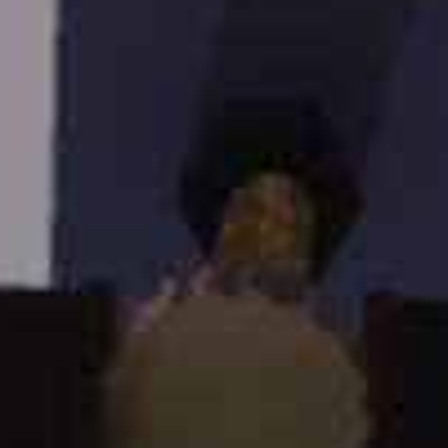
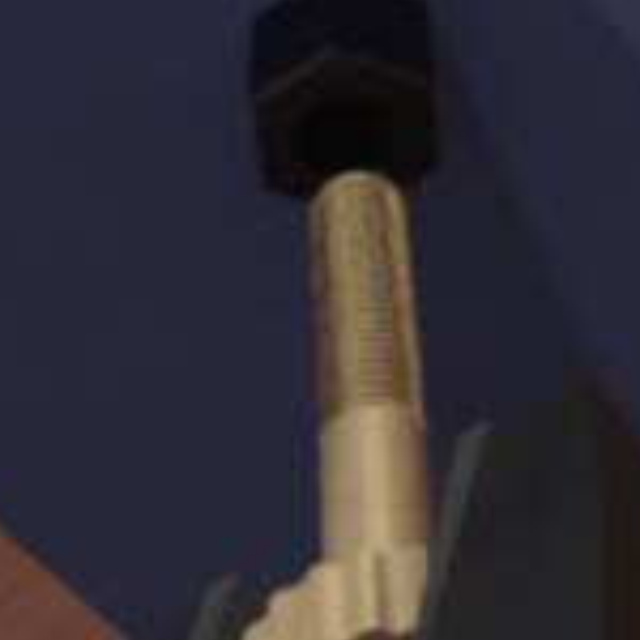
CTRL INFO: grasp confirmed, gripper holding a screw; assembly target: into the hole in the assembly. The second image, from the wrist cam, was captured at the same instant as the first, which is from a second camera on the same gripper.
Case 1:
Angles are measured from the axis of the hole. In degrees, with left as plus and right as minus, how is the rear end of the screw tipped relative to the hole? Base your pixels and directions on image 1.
+3°
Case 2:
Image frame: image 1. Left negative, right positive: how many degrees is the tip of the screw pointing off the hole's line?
3°
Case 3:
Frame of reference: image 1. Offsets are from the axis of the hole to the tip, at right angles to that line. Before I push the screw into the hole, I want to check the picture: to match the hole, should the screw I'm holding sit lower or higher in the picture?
lower
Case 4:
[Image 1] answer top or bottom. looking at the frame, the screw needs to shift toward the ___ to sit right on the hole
bottom
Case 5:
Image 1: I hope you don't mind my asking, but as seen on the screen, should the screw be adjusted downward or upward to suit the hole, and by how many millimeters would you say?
Downward, 1.2 mm
